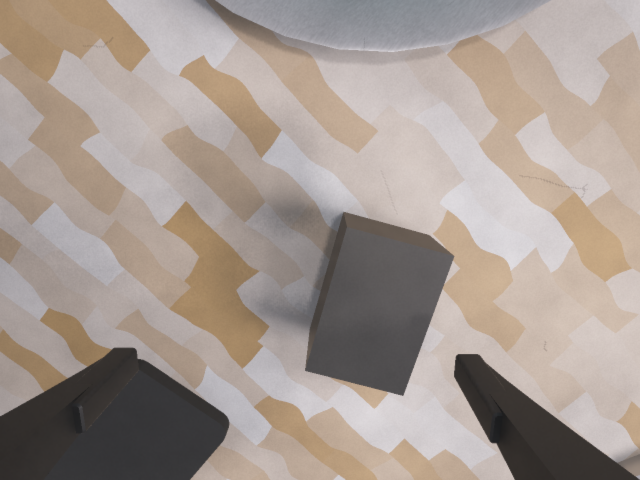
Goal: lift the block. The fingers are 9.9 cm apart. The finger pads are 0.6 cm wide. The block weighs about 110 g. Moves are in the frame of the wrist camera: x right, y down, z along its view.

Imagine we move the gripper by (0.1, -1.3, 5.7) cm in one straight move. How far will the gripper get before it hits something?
About 4.5 cm

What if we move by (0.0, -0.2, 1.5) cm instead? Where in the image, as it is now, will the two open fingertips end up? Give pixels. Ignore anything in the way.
(158, 340) and (439, 345)

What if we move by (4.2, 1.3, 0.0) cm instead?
(269, 399) and (587, 406)
